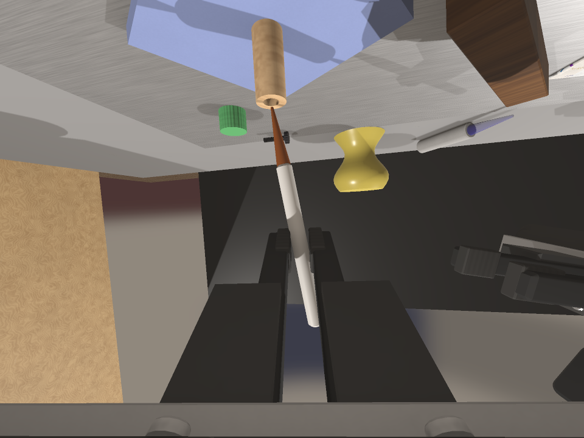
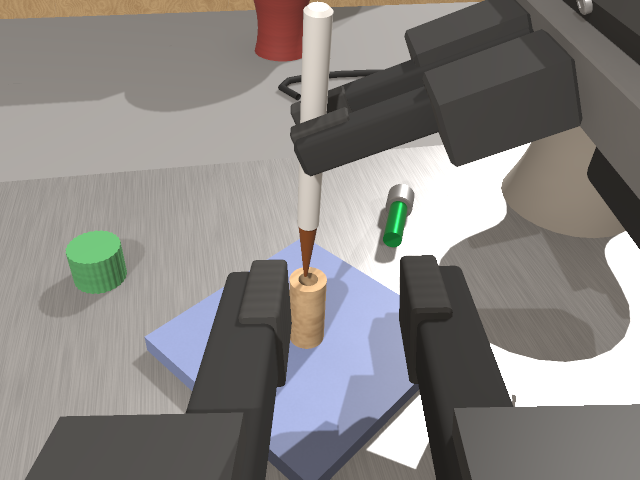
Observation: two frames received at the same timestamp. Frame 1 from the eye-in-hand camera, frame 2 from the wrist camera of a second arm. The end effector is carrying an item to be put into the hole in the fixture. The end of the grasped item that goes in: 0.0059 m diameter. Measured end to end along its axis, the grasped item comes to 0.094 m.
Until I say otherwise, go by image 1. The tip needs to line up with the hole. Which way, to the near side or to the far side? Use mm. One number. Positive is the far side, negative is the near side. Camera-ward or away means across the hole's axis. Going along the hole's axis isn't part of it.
-0.9

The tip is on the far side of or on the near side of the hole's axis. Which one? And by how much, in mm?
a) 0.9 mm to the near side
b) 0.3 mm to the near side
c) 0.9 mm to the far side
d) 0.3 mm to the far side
c

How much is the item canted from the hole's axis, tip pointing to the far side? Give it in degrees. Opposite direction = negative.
1

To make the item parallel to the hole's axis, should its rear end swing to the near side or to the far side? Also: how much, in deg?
1° to the far side

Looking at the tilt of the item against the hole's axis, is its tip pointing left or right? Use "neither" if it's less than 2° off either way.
Left

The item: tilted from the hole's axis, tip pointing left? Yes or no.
Yes
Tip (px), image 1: (271, 107)
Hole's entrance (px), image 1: (271, 102)
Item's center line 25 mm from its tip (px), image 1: (284, 166)
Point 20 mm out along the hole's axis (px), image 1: (274, 151)
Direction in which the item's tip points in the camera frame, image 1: [-0.20, -0.98, -0.04]
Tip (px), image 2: (305, 275)
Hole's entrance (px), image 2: (308, 279)
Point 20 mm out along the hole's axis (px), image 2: (309, 232)
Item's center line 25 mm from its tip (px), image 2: (308, 223)
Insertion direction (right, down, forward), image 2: [-0.04, 0.79, 0.62]
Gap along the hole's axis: 1.7 mm
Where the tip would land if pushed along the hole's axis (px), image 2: (305, 279)
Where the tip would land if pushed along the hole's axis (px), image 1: (271, 103)

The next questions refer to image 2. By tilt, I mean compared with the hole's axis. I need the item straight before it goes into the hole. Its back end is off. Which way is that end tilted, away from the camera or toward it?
Toward the camera.
